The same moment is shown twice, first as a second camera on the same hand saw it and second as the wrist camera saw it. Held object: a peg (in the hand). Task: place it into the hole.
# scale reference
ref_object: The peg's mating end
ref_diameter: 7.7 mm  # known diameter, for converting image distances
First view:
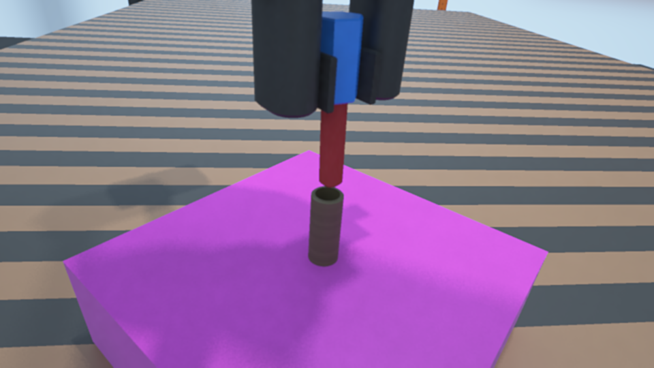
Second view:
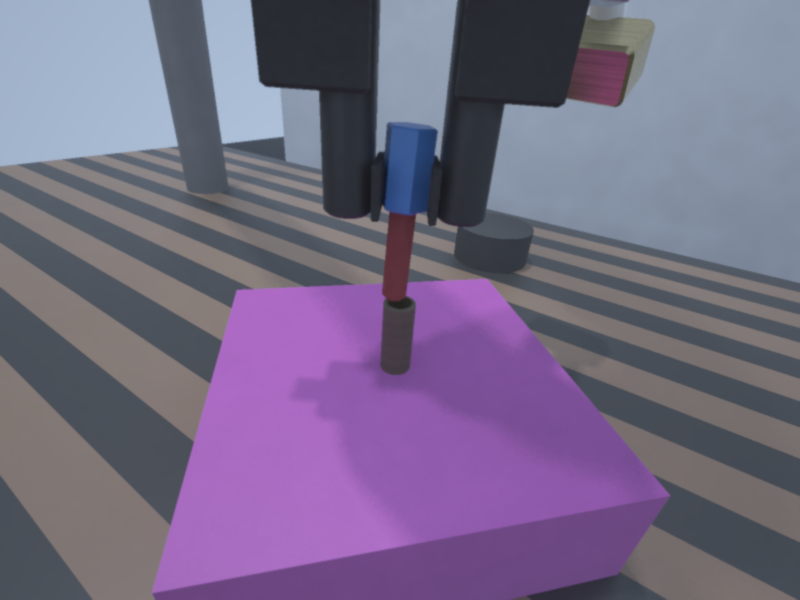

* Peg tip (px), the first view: (330, 183)
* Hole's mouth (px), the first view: (327, 193)
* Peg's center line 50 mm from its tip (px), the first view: (338, 16)
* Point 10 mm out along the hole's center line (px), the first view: (329, 166)
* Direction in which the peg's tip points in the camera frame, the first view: [-0.04, 0.84, 0.54]
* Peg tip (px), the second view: (393, 296)
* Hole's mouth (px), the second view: (399, 302)
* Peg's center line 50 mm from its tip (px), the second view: (412, 126)
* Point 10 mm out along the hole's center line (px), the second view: (401, 274)
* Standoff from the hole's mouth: 2.7 mm
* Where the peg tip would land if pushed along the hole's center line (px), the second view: (393, 304)
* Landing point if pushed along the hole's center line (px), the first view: (330, 190)
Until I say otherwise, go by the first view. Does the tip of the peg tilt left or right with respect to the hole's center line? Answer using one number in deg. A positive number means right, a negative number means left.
1
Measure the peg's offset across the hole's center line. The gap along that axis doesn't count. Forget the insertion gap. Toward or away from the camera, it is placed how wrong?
Too far away from the camera
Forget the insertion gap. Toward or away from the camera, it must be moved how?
Toward the camera
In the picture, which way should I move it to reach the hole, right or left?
left
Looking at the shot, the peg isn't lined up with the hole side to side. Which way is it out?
Right
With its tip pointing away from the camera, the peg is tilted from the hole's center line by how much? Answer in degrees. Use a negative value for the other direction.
2
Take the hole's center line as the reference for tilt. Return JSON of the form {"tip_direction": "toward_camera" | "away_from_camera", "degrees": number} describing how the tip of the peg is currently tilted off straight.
{"tip_direction": "away_from_camera", "degrees": 2}
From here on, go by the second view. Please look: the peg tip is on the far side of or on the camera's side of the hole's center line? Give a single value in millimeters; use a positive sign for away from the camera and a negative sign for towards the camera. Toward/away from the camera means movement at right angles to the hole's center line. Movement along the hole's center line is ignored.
-1.4
